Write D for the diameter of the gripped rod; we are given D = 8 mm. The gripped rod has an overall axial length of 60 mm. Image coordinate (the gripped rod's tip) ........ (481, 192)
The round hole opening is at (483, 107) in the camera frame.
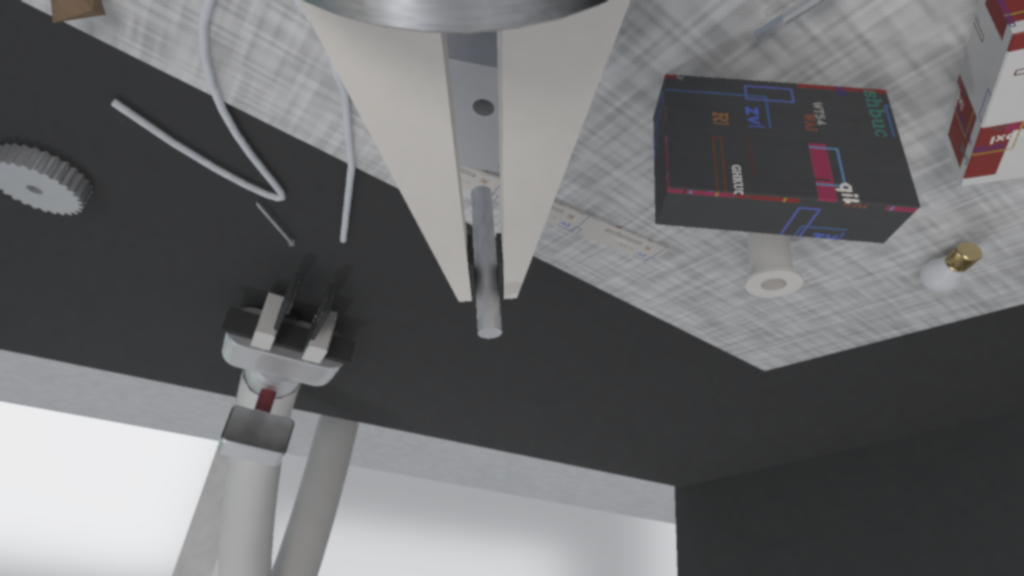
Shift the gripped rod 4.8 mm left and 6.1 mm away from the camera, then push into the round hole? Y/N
No. That move goes the wrong way. Tilt the gripped rod's back end 10° left and 3° away from the camera, pivoting on its tip. Shift the gripped rod 4.8 mm left and 6.1 mm towards the camera. Then guide it straight in.
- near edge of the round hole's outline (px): (484, 99)
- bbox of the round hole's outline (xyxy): [472, 99, 494, 116]
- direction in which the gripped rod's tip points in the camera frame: [-0.07, -0.86, 0.50]
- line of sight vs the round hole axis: 44°
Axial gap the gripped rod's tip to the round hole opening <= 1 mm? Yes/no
no
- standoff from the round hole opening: 38.1 mm
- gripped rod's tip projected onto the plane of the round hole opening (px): (493, 120)
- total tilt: 10°
